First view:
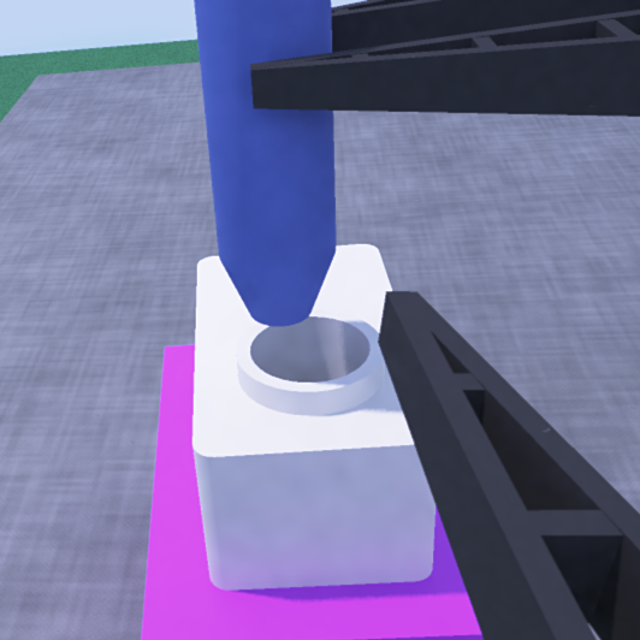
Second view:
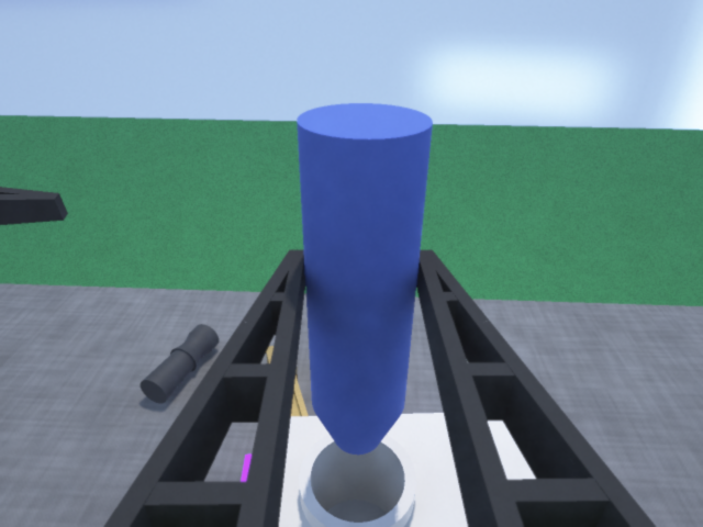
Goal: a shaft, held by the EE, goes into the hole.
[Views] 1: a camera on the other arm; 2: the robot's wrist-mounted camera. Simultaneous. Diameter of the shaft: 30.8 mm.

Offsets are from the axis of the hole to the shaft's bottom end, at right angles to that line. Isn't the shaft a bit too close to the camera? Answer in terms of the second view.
No
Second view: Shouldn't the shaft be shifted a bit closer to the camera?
Yes
